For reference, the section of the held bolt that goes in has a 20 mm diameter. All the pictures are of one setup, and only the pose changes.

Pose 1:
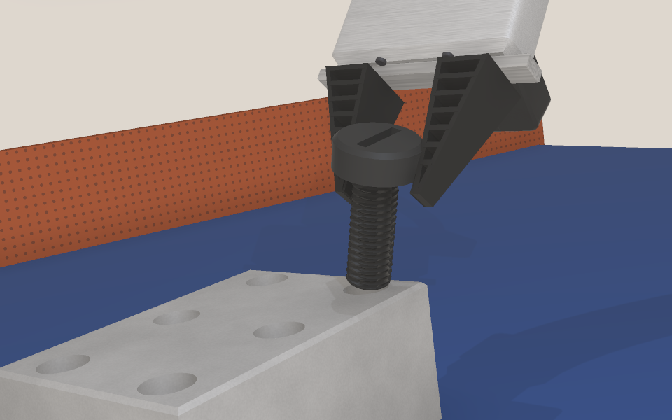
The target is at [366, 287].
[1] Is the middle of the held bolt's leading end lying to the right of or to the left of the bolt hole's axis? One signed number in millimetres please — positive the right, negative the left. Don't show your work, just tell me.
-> 1.5
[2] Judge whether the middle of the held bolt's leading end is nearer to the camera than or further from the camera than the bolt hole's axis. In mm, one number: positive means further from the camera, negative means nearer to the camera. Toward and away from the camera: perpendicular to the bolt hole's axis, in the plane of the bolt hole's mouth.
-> 1.9
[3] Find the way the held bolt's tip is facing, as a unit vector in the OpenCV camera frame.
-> [-0.05, 0.90, 0.43]

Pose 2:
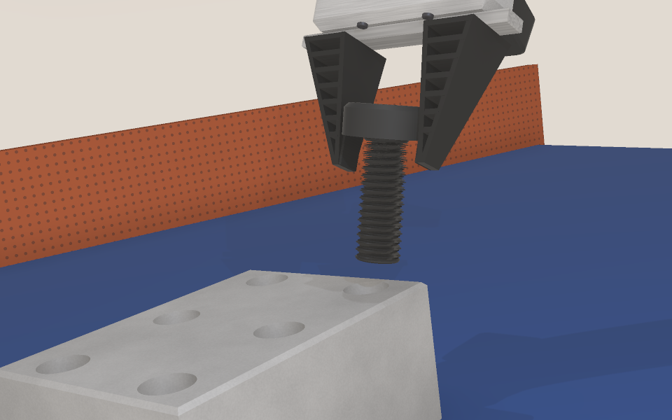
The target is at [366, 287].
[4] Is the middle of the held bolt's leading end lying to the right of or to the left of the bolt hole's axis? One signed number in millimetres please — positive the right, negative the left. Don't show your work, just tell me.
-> 6.4
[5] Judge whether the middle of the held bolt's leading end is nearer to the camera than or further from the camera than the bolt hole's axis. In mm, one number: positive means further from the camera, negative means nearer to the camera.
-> -0.8
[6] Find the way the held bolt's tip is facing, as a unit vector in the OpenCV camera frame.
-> [-0.07, 0.99, 0.12]

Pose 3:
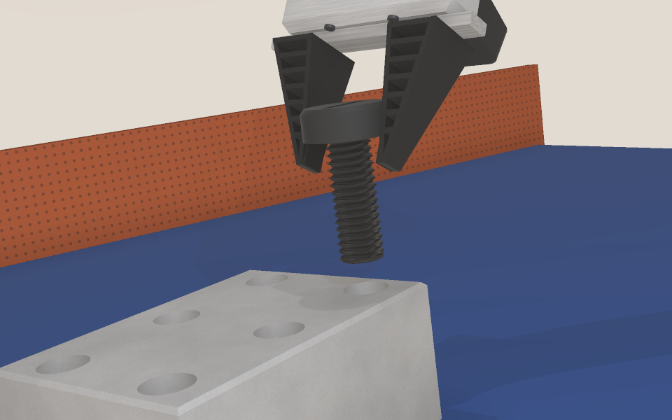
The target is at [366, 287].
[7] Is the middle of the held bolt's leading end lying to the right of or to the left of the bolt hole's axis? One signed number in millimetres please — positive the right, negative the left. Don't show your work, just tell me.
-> 0.0
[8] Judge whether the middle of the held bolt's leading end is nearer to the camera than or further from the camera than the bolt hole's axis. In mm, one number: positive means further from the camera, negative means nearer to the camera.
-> 0.0
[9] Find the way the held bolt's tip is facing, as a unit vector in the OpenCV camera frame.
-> [0.12, 0.98, 0.18]

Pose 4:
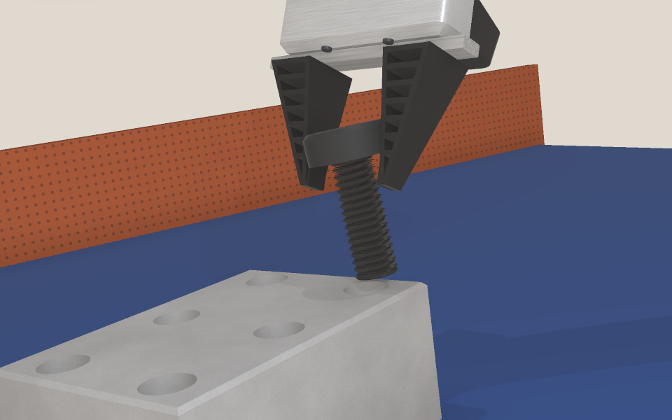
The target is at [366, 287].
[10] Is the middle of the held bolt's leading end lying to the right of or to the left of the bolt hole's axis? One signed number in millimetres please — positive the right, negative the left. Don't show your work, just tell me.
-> 5.7
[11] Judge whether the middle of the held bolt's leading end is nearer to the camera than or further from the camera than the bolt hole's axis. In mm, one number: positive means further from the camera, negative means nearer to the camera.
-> 7.9
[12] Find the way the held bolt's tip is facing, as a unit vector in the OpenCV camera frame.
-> [0.22, 0.97, 0.10]

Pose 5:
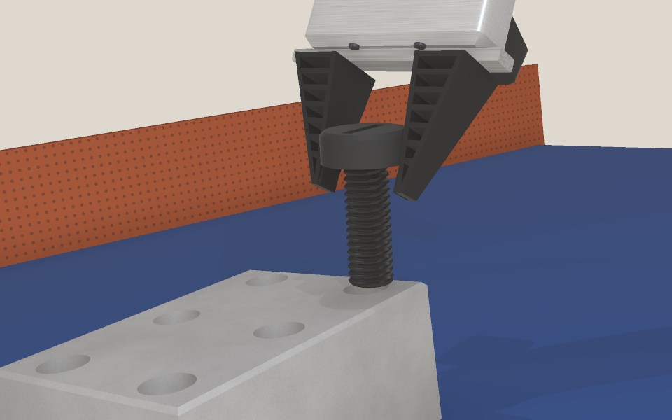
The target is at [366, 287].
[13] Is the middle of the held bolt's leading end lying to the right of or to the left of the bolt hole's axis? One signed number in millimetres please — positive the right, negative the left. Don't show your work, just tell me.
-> 2.6
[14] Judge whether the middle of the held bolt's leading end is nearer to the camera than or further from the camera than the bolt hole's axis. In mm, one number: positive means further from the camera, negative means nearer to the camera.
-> -0.7
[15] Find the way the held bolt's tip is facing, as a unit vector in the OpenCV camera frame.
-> [0.05, 0.97, 0.23]

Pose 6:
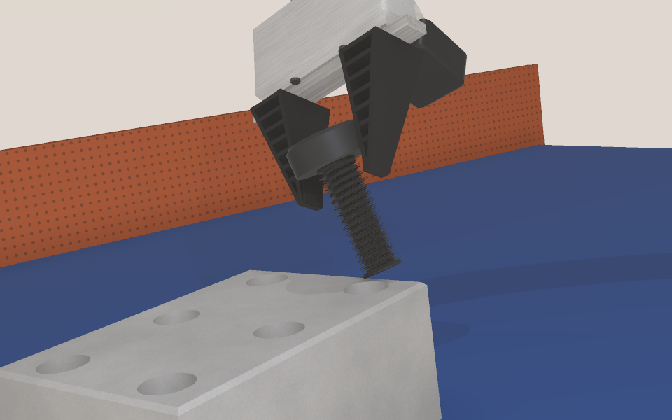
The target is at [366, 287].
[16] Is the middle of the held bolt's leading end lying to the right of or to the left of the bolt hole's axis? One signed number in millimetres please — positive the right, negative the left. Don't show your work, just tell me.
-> 8.5
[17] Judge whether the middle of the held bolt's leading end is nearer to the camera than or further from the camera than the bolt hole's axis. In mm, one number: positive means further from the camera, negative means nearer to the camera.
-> 12.8
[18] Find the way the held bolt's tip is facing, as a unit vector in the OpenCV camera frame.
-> [0.41, 0.91, -0.05]

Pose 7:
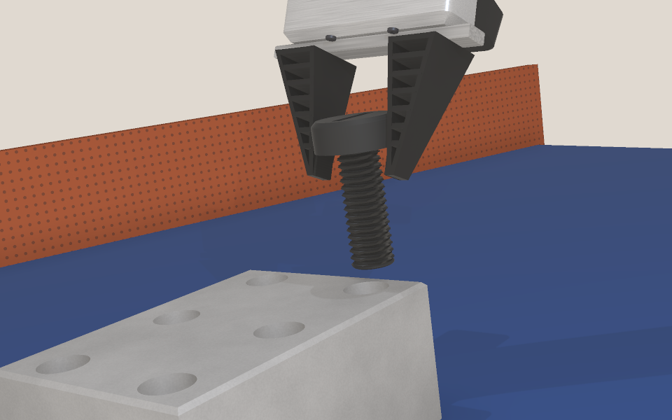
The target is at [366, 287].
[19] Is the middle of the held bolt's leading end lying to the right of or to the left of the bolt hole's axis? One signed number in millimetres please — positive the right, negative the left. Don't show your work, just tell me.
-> 4.6
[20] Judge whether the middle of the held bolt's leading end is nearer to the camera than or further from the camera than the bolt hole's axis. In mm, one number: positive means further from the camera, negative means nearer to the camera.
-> 14.2
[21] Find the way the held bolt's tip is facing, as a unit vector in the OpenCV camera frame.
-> [0.14, 0.97, 0.18]

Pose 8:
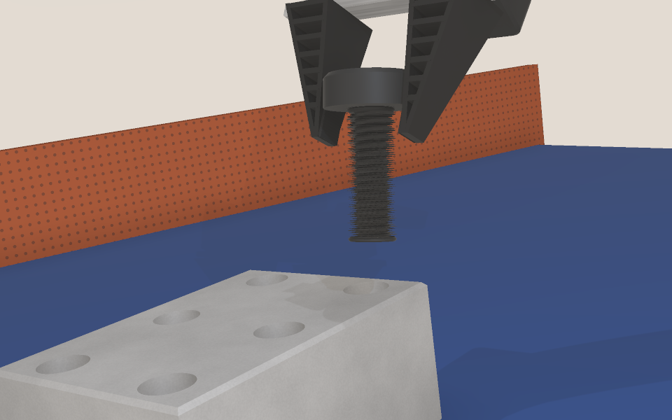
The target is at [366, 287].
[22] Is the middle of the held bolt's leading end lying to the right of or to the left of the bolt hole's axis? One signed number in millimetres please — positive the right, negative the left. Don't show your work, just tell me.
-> 5.0
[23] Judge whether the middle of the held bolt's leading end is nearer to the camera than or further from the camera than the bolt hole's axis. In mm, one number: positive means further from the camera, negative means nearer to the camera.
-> -29.3
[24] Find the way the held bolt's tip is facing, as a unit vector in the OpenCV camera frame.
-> [0.01, 1.00, 0.02]
